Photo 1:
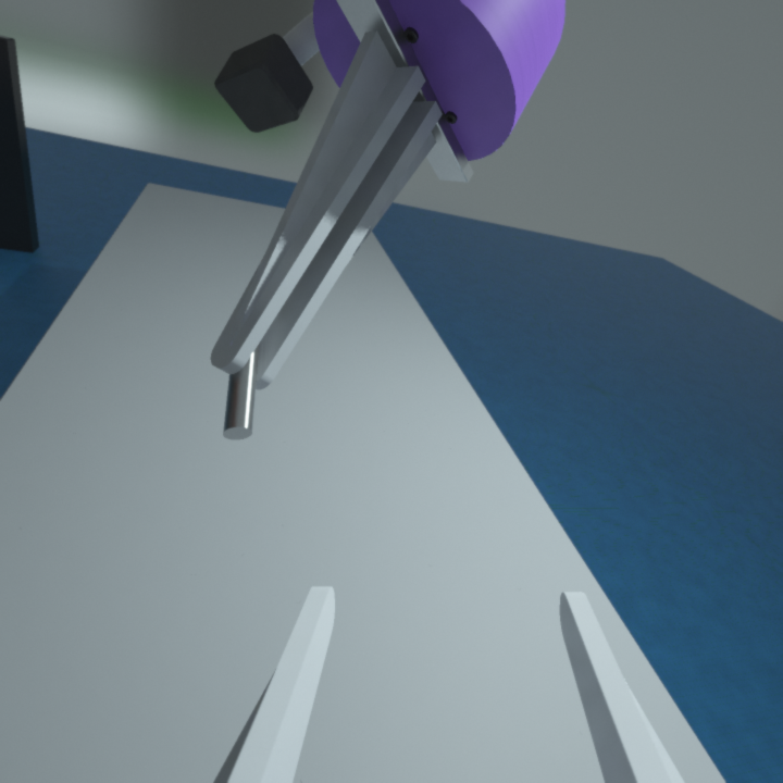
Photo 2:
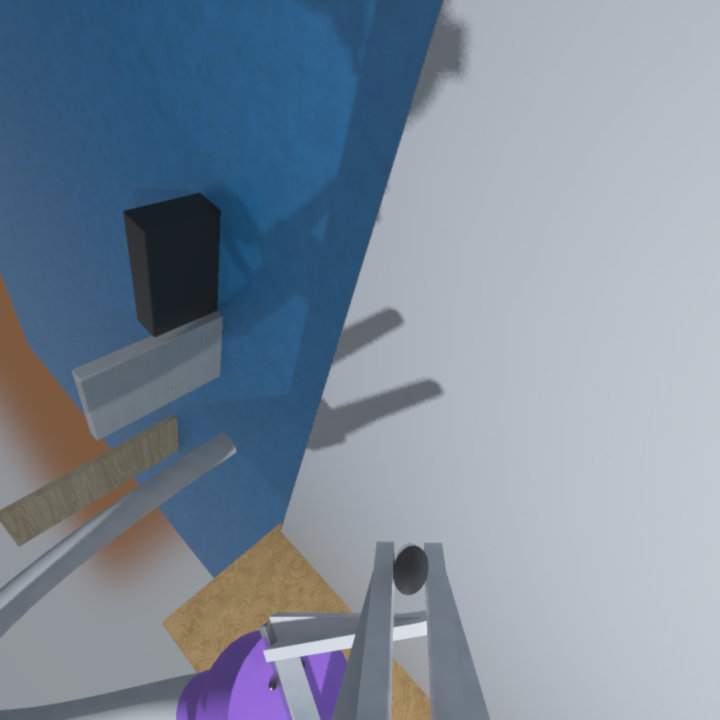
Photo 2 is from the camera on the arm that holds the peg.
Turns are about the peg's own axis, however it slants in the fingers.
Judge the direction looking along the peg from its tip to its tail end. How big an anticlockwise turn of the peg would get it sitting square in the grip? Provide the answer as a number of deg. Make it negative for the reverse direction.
-18
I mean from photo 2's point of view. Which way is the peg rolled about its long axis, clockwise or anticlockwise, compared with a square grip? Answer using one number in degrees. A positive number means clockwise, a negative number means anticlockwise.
18
